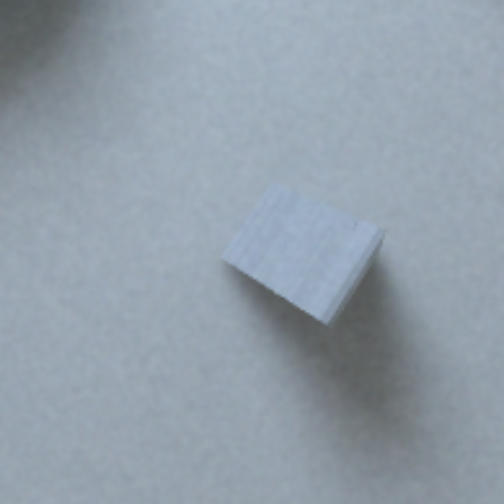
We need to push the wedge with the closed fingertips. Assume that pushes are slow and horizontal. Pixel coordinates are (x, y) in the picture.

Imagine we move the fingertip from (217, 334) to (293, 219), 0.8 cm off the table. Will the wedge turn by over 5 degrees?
Yes.

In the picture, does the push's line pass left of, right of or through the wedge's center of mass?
Left of it

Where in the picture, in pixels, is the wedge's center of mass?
(314, 259)
